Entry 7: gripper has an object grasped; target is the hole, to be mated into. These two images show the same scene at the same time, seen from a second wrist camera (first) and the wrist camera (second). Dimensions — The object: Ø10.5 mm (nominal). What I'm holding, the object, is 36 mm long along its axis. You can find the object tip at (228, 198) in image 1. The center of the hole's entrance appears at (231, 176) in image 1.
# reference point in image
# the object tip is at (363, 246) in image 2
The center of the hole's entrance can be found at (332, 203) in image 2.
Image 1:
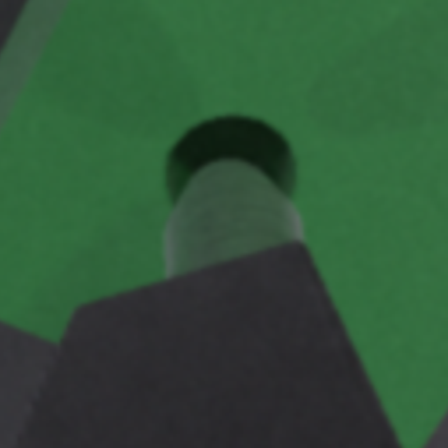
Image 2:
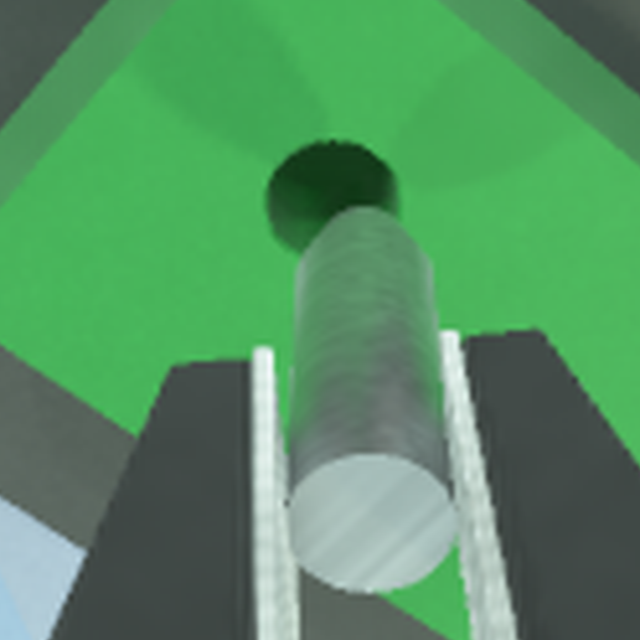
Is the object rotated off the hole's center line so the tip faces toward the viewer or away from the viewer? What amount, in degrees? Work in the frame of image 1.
Toward, 2°
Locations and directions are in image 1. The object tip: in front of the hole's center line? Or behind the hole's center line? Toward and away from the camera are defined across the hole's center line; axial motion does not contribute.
In front
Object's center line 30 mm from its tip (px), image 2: (368, 466)
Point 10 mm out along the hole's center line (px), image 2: (337, 260)
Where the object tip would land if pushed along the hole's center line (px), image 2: (358, 200)
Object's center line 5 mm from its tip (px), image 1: (232, 230)
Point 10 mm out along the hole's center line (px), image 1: (237, 232)
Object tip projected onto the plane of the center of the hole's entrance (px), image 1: (223, 154)
